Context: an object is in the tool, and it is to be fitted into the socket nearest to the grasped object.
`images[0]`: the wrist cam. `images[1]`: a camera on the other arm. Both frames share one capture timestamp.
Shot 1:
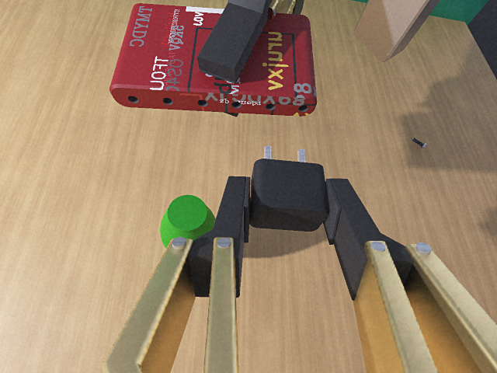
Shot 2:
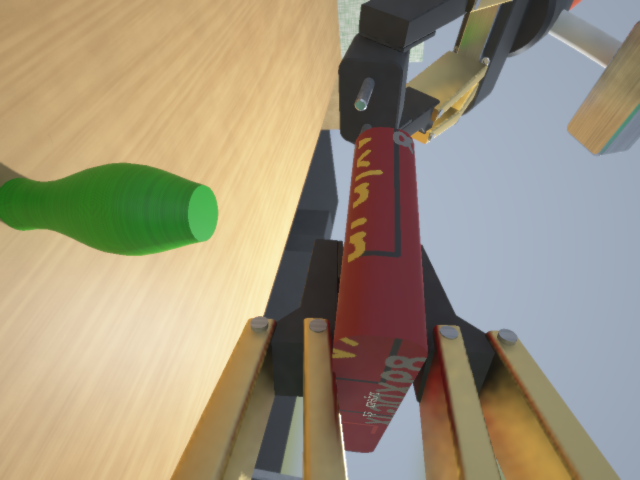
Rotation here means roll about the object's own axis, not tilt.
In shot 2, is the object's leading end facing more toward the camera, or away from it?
Toward
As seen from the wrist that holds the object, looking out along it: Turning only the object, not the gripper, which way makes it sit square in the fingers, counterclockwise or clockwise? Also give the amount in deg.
Counterclockwise, 7°
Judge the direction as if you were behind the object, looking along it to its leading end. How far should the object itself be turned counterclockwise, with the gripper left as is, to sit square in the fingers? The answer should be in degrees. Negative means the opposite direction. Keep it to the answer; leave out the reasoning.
7
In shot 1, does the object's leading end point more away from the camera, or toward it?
Away
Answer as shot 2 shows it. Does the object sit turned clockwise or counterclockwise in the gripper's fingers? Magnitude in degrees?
Counterclockwise, 7°
